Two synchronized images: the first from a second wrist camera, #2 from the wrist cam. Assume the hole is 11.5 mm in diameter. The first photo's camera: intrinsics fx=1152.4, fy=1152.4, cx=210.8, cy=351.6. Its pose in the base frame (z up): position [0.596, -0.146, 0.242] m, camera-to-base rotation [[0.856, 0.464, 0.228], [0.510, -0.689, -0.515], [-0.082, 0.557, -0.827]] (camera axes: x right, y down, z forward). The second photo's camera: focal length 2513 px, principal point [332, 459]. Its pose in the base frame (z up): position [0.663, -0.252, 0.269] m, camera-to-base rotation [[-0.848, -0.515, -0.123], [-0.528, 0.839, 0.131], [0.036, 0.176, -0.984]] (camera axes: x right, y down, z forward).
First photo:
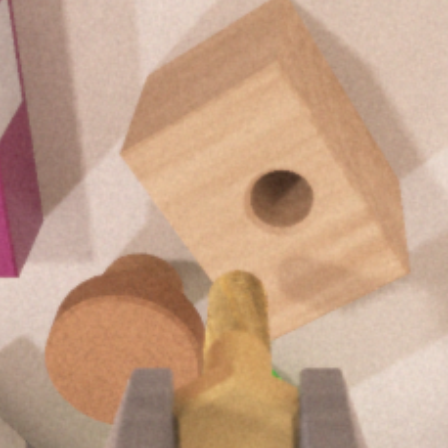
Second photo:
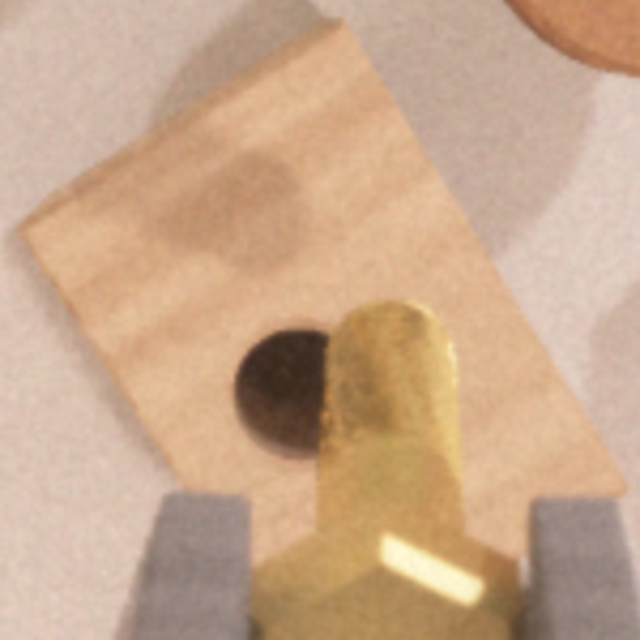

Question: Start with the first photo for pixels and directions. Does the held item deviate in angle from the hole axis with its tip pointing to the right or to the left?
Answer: Left

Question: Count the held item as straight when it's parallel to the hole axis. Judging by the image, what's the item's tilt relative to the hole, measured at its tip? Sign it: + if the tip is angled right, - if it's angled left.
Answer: -2.5°

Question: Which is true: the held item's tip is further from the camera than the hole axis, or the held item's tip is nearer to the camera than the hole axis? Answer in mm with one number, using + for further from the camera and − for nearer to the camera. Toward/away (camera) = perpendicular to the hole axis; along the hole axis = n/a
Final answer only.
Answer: 7.0

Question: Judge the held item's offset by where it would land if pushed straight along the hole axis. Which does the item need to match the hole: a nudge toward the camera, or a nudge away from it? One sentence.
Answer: It needs a nudge toward the camera.

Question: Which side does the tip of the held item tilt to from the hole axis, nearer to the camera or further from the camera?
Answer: Further
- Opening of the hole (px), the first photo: [281, 201]
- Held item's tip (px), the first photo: [237, 297]
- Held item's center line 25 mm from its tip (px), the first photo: [237, 353]
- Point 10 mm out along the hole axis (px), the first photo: [279, 227]
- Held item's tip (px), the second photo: [390, 357]
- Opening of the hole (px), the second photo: [299, 396]
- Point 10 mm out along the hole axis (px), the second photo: [302, 415]
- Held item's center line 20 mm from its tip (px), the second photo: [390, 455]
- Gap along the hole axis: 22.6 mm
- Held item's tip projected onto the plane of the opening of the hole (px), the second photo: [375, 320]
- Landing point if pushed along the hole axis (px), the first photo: [245, 233]
